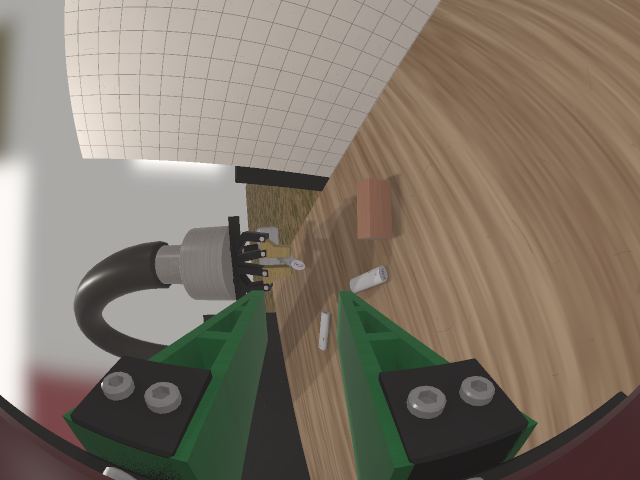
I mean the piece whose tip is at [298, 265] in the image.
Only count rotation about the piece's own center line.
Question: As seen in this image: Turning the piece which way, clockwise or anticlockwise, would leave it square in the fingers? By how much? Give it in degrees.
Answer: anticlockwise, 24°

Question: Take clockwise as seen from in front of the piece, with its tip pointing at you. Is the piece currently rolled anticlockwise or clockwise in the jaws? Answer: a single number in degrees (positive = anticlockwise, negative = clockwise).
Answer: -24
